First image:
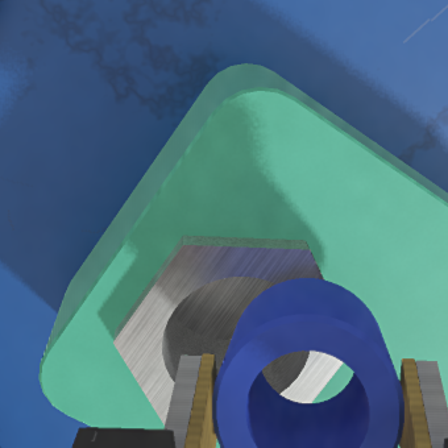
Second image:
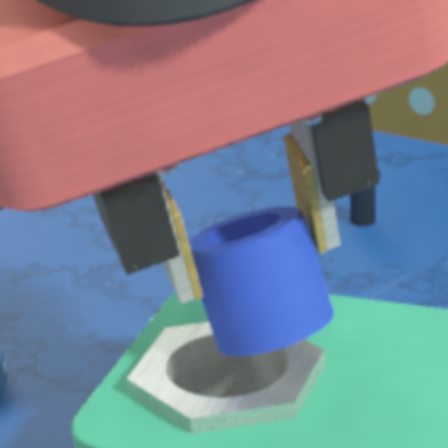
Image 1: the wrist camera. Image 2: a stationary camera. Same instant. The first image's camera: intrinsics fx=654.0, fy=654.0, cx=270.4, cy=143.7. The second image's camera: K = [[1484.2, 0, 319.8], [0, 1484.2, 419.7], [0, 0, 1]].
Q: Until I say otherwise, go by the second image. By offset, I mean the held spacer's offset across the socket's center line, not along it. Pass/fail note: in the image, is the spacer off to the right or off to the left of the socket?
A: Off to the right
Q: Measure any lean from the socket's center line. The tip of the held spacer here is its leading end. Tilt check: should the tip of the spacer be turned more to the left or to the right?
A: left
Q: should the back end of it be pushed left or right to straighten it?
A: right
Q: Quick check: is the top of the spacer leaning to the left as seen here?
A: Yes.
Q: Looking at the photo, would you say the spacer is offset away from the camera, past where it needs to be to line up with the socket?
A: Yes
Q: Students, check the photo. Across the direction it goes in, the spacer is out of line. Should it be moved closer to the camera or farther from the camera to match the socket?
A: Closer
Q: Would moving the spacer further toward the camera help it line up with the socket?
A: Yes
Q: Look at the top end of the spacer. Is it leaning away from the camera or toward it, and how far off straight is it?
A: Away from the camera, 12 degrees
